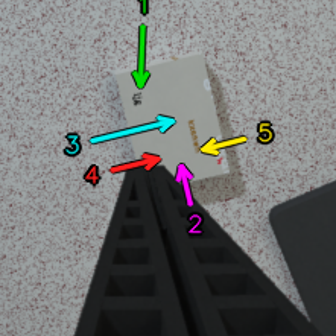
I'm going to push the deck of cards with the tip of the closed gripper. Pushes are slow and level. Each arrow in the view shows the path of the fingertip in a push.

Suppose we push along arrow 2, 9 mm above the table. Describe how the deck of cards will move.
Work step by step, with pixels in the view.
The push goes from (190, 203) to (181, 166).
In the view, it goes mostly up.
The center of mass is at (171, 121).
The push's line passes through the center of mass.
Pushing up, through the center of mass, slides it with almost no turn.
Answer: It slides along with almost no turn.
